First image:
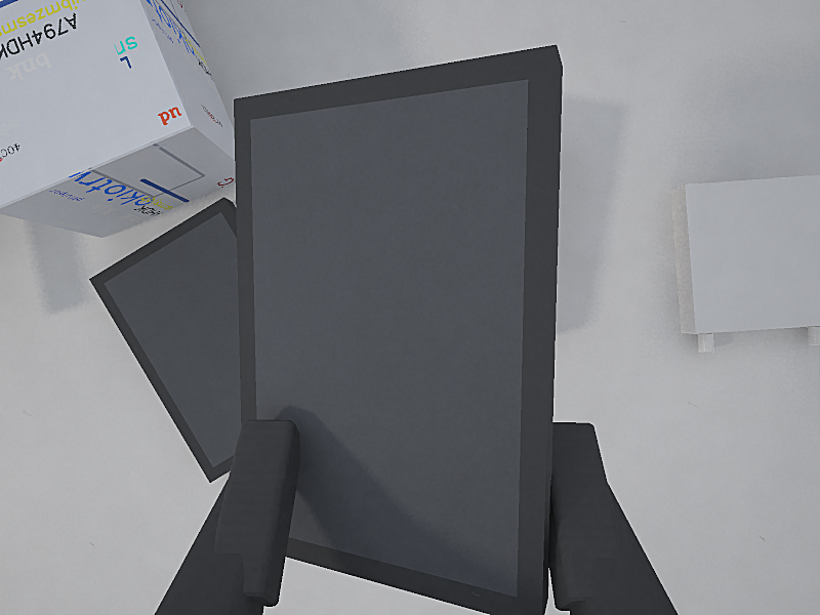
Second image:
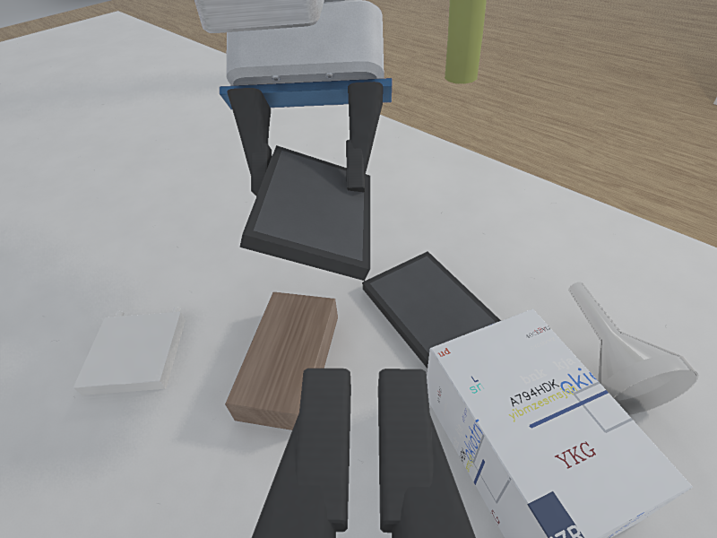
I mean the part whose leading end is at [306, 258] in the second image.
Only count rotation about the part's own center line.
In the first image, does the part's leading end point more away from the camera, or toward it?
Away
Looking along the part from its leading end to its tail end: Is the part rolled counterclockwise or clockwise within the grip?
Clockwise
